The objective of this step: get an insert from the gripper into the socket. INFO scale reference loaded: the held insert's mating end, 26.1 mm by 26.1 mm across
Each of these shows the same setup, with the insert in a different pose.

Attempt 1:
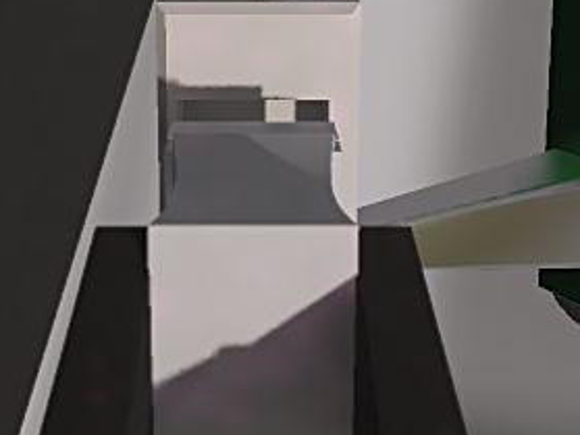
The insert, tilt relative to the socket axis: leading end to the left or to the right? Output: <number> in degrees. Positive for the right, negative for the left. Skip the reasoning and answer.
0

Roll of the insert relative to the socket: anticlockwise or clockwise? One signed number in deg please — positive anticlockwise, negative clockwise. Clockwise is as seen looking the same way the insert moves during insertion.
0

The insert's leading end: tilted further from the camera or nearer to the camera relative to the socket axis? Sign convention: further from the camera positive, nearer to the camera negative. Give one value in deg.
0

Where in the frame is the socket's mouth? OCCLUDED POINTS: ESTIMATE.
[253, 172]

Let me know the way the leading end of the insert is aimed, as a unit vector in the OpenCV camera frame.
[0.00, -0.20, 0.98]

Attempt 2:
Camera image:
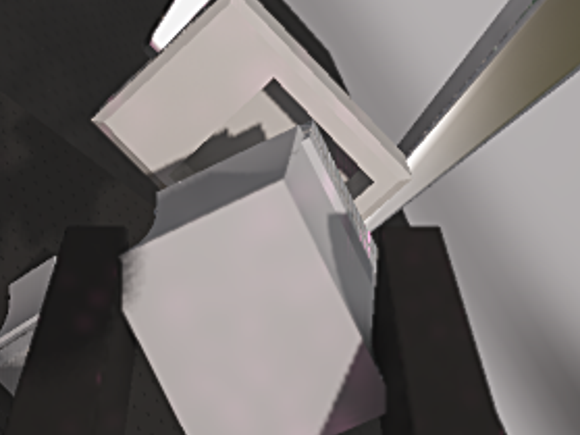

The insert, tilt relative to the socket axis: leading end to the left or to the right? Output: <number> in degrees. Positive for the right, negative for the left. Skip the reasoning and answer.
3

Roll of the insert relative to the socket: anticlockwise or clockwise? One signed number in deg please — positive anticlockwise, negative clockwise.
-17

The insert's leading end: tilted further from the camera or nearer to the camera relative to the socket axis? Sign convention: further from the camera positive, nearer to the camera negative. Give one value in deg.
4

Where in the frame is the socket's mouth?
[271, 178]

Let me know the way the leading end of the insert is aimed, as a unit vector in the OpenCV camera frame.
[0.09, -0.09, 0.99]
